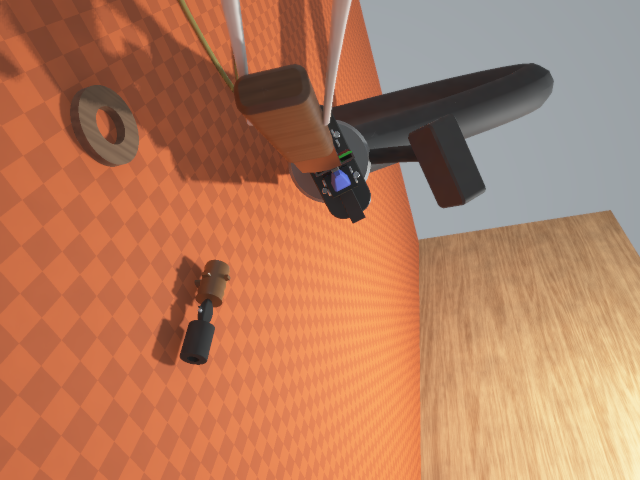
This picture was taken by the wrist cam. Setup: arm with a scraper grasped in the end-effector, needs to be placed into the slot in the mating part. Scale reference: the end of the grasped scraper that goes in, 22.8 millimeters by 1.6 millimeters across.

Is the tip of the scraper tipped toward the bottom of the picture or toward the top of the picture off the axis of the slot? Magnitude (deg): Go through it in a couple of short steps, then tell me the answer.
Tip at (323, 170)
50 mm back along its center line: (311, 151)
If it were straight, that would be at (323, 173)
The difference has a component of 21.8 px toward the top of the picture
At about 2.11 px/mm, that's 21.8 / 2.11 = 10.3 mm
Its tail end leans asin(10.3 / 50) = 12° that way, so its tip points toward the bottom of the picture
Final answer: 12 degrees down
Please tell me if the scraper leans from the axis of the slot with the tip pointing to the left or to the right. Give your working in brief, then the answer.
Tip at (323, 170)
50 mm back along its center line: (311, 151)
If it were straight, that would be at (323, 173)
The difference has a component of 12.3 px to the left
At about 2.08 px/mm, that's 12.3 / 2.08 = 5.9 mm
Its tail end leans asin(5.9 / 50) = 7° that way, so its tip points to the right
Final answer: right
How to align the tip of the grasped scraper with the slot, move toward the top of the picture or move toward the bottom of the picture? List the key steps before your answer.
Tip at (323, 170), slot at (334, 163)
Gap along the axis ≈ 12.9 mm
Pushed straight in, it lands at (323, 169)
Its miss has a component of 5.8 px toward the bottom of the picture
Scale that way ≈ 1.65 px/mm
Offset = 5.8 / 1.65 = 3.5 mm
Final answer: up
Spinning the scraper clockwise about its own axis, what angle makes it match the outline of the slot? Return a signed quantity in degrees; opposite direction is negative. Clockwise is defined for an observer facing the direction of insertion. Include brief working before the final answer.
Across its tip, its midline runs from (317, 171) to (329, 169)
Matched to the slot, that would run from (317, 173) to (328, 167)
So it's rolled about 16° clockwise
Final answer: -16
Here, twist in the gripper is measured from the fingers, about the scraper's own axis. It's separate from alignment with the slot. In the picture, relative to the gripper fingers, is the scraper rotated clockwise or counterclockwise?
It's rotated counterclockwise.
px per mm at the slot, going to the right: 1.6
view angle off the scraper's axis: 12 degrees
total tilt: 14 degrees
